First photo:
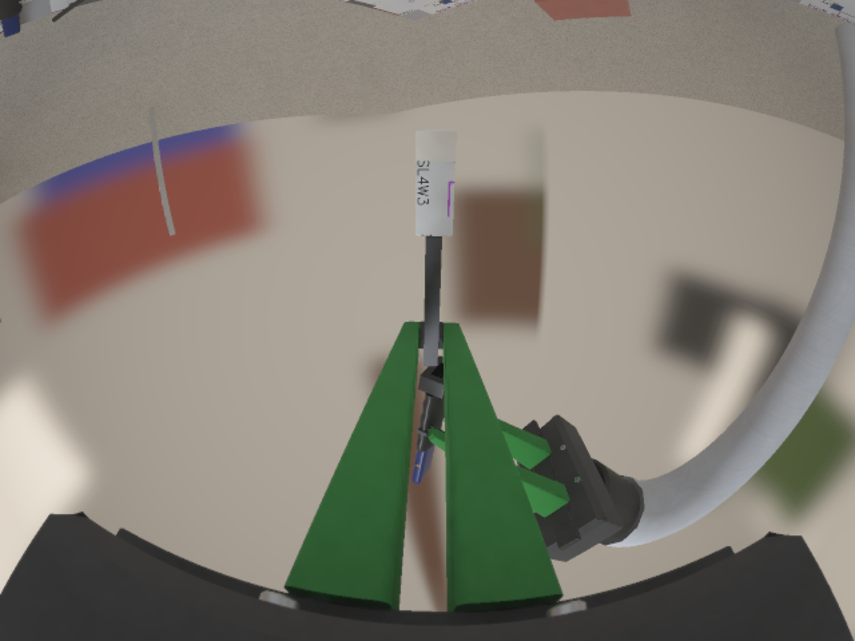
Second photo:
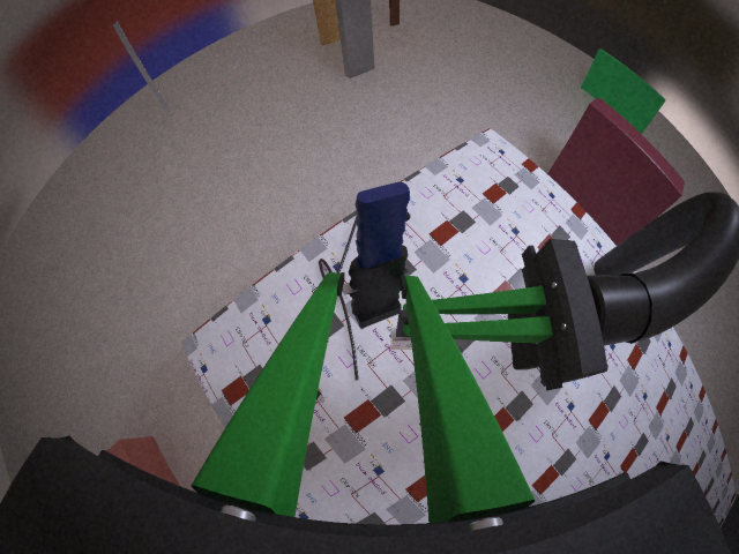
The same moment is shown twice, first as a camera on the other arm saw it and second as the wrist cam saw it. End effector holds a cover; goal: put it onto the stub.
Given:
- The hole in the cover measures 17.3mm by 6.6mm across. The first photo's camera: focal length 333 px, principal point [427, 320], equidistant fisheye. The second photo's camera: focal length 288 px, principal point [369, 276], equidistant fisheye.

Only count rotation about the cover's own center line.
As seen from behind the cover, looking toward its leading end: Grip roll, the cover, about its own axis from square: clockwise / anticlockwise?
Anticlockwise

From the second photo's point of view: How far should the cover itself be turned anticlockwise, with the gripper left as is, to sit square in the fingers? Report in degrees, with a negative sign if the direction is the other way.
-26.0

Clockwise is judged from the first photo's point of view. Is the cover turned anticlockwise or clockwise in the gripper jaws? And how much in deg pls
Clockwise, 26.0 degrees
